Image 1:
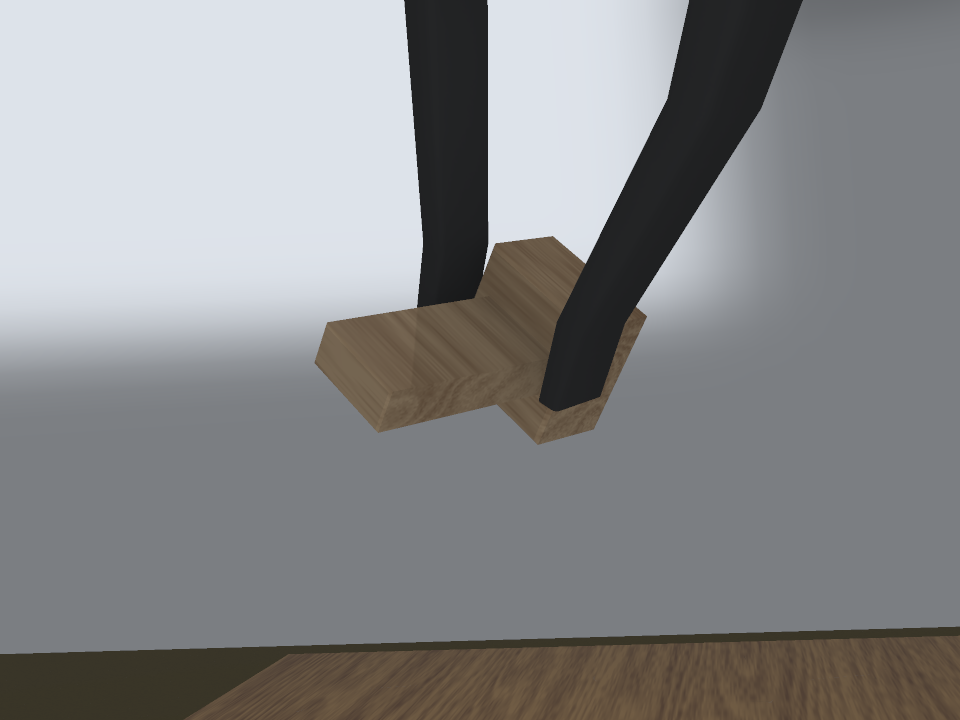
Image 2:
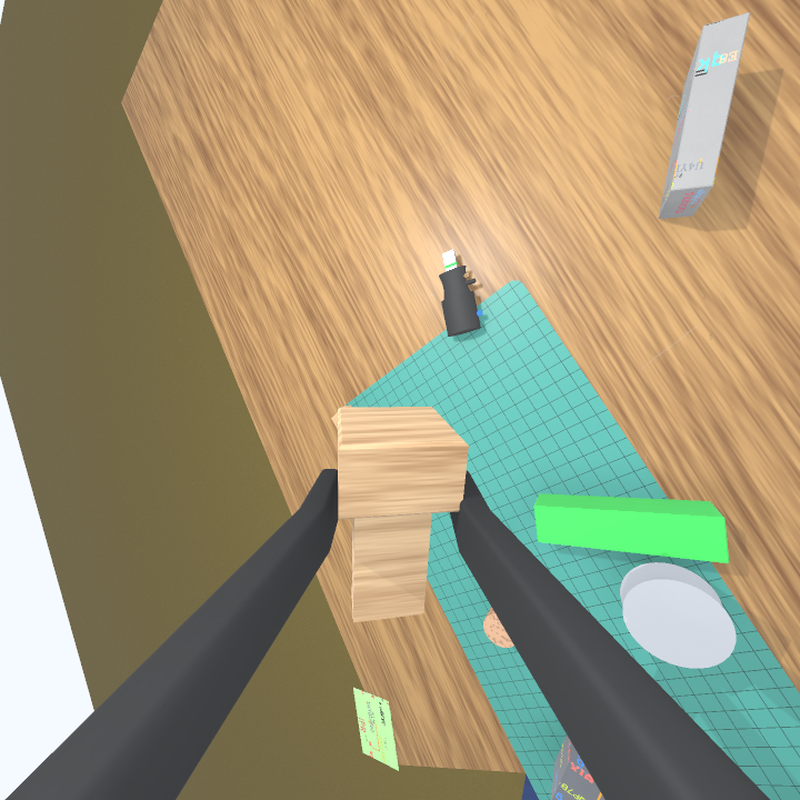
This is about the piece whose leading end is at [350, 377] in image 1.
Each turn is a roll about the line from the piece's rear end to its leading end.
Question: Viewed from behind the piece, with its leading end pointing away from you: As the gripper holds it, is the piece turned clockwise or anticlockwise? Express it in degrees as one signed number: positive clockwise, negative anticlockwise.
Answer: -10

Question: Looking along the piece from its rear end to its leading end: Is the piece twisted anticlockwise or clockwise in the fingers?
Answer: Anticlockwise

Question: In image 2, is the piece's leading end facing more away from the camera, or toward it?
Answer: Away

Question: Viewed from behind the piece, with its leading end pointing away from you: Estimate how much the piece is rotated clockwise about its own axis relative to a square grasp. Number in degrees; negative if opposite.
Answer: -10
